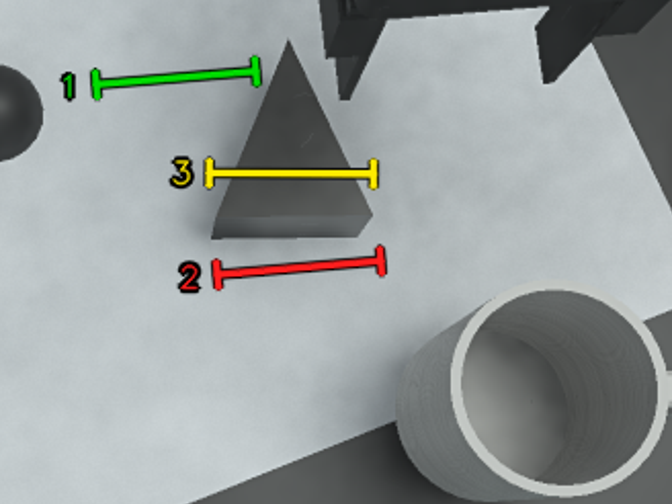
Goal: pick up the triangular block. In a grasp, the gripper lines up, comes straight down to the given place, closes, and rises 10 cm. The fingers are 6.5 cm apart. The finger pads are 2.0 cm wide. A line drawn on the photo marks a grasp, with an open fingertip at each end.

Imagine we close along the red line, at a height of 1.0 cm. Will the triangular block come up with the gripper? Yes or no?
No
